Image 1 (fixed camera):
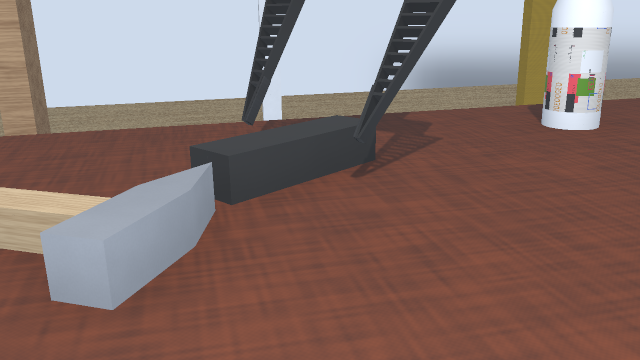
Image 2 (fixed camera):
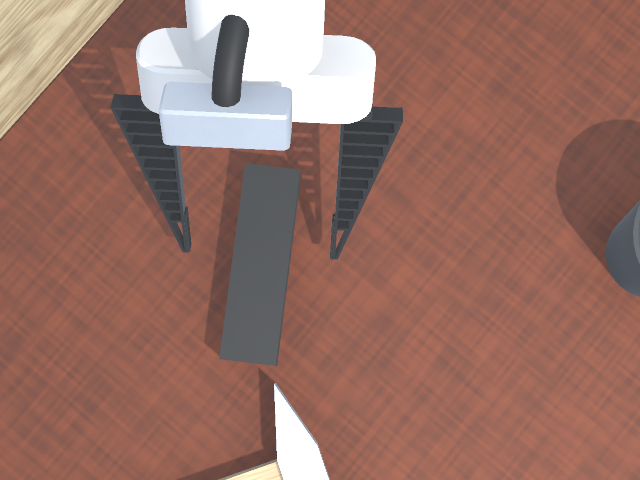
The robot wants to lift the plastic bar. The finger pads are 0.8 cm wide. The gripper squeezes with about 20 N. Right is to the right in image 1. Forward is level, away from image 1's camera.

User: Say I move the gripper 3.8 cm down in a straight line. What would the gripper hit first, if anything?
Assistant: The table
